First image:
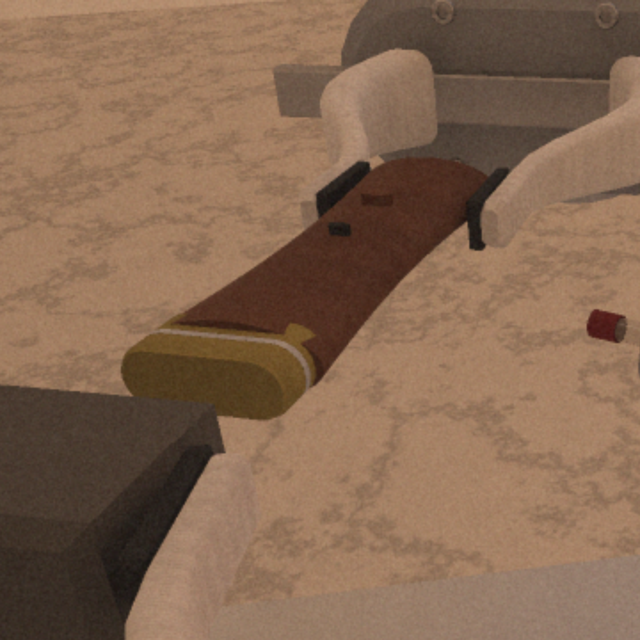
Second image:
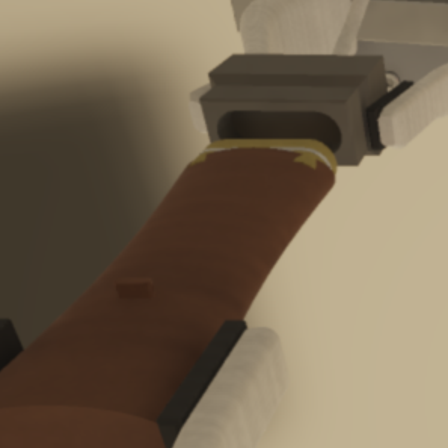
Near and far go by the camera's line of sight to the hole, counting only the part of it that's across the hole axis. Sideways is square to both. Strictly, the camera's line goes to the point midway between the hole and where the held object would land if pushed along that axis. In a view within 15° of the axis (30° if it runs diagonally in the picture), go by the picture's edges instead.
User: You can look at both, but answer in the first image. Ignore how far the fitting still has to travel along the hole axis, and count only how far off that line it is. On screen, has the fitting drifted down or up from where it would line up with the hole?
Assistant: Down
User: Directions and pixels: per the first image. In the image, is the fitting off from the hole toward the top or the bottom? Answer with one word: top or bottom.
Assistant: bottom
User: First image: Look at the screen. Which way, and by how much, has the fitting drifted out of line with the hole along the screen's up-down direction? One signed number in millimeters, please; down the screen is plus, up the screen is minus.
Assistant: +2 mm
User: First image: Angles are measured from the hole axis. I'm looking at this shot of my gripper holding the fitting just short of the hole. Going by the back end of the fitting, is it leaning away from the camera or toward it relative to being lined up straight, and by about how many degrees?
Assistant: Toward the camera, 2°
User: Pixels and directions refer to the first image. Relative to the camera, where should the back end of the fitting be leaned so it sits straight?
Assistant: Away from the camera
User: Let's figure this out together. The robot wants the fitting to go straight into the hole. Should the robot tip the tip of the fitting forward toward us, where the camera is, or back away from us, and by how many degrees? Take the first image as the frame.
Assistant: Forward toward us, 2 degrees.
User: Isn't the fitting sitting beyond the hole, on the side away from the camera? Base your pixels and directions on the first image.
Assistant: No
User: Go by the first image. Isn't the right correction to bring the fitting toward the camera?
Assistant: No
